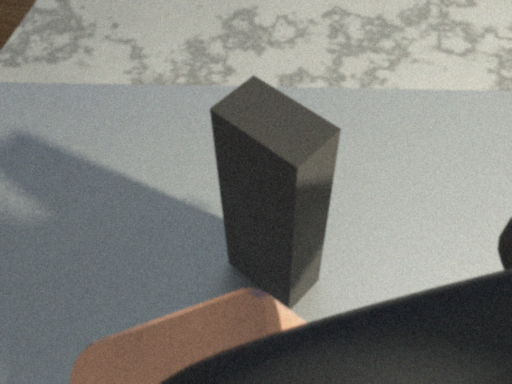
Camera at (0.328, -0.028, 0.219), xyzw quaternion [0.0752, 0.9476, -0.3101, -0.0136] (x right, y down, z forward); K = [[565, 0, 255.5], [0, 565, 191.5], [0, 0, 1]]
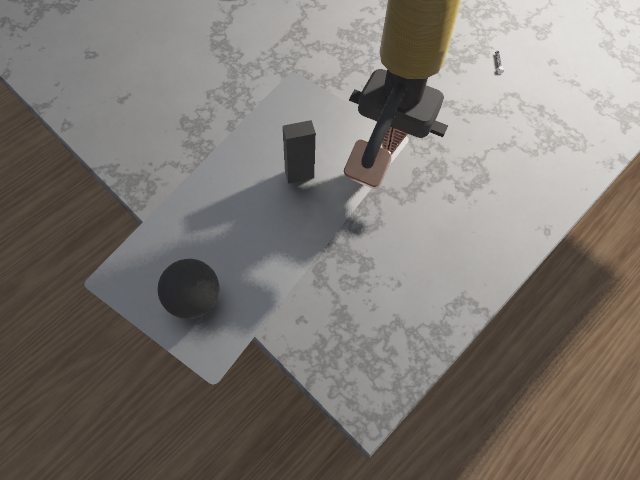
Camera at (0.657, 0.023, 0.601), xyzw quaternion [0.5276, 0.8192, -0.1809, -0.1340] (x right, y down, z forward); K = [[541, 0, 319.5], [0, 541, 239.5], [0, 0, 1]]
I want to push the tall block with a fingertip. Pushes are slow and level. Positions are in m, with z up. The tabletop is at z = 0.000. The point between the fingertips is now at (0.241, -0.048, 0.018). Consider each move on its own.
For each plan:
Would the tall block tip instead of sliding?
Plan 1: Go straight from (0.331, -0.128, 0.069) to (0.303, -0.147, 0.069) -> Yes
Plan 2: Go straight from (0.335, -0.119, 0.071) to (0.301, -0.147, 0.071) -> Yes
